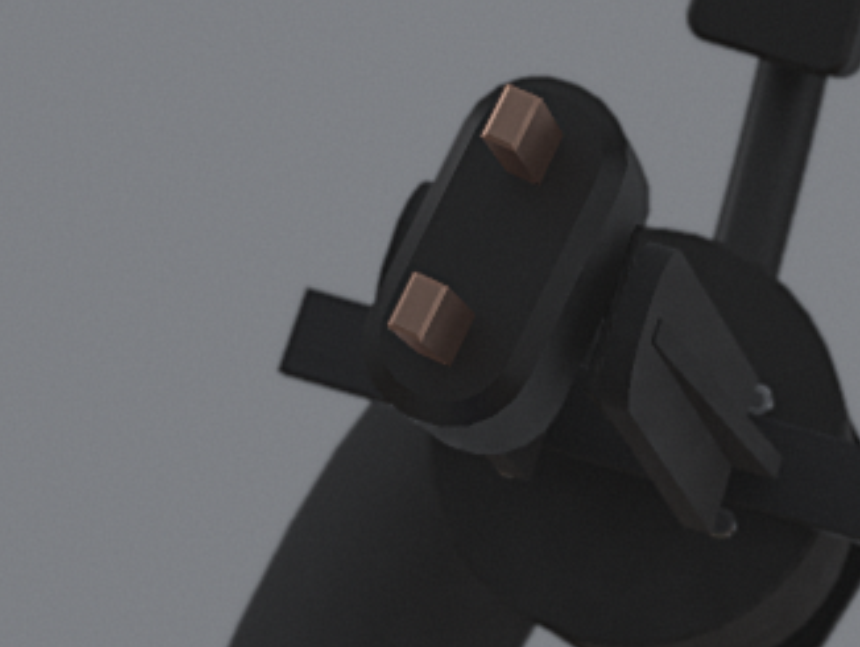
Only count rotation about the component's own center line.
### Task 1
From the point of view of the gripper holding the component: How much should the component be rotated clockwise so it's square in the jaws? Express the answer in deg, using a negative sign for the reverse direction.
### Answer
8
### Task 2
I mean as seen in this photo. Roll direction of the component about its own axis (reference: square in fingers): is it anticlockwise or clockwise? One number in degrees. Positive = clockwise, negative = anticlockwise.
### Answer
8
